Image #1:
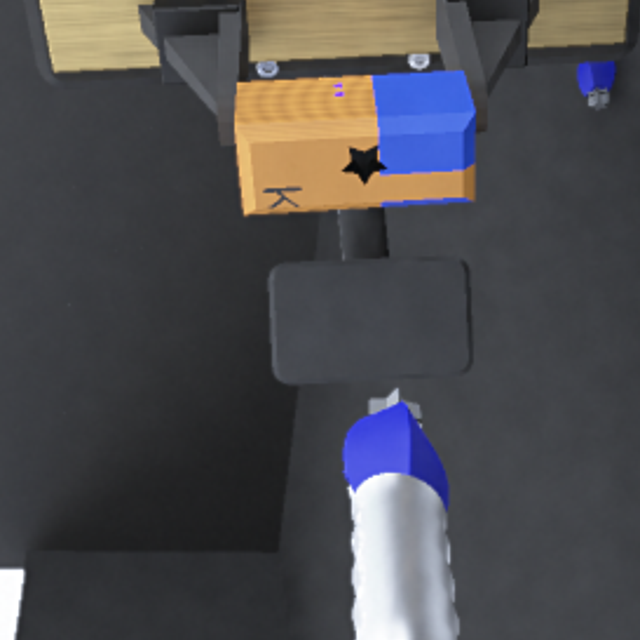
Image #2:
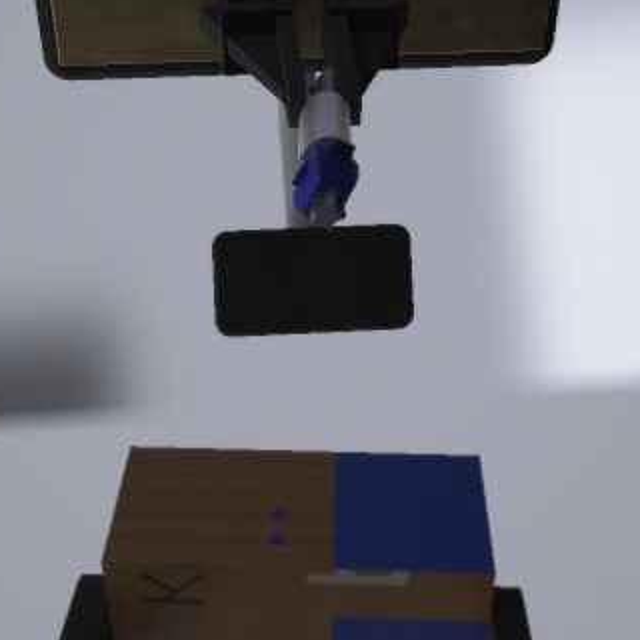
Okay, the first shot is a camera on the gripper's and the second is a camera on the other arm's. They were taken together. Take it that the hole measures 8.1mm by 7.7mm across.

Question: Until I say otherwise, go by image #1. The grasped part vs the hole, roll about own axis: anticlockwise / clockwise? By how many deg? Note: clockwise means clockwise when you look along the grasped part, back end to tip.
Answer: Anticlockwise, 25°
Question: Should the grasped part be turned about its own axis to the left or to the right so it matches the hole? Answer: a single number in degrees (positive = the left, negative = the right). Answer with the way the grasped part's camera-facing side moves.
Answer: -25
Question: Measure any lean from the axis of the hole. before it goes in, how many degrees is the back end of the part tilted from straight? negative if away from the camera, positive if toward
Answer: +3°
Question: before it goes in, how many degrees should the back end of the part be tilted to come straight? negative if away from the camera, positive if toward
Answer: -3°
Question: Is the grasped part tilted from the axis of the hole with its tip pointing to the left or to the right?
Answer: Right
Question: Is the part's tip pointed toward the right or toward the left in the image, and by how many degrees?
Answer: Toward the right, 2°
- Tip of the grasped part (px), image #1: (393, 408)
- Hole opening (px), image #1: (364, 163)
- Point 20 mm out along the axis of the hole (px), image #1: (371, 224)
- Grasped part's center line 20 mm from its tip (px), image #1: (399, 515)
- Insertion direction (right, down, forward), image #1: [-0.09, -0.56, 0.83]
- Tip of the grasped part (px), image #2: (326, 216)
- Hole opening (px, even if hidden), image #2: (313, 496)
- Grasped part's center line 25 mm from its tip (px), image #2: (325, 154)
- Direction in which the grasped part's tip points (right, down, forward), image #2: [0.00, 0.50, -0.86]
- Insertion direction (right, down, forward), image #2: [-0.04, 0.54, -0.84]
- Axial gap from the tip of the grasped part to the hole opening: 6.51 cm
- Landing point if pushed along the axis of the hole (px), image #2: (313, 496)
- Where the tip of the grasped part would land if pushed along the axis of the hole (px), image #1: (364, 163)
